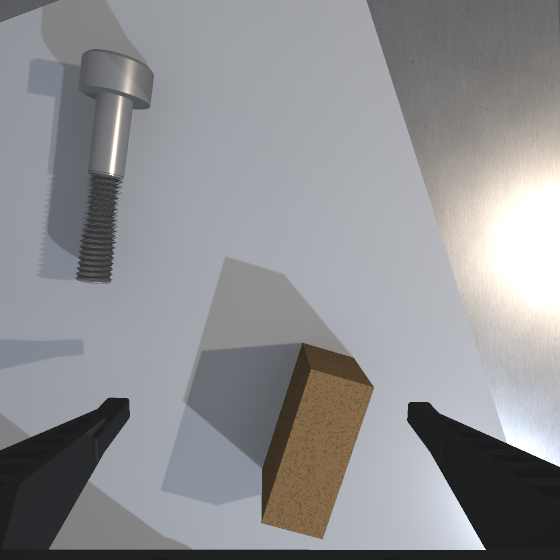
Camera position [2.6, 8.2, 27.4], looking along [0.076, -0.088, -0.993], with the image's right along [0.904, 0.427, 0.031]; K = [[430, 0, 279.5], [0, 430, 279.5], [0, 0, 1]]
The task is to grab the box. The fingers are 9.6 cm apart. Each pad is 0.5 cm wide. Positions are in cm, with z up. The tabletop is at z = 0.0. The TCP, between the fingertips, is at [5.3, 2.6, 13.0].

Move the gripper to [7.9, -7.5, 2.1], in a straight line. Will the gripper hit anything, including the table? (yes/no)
yes

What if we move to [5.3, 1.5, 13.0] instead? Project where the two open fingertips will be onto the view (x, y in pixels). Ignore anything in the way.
[117, 437] and [392, 440]

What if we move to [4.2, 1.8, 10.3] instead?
[118, 387] and [353, 390]

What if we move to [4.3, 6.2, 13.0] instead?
[145, 301] and [429, 307]

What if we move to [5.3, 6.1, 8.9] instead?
[192, 298] and [412, 303]
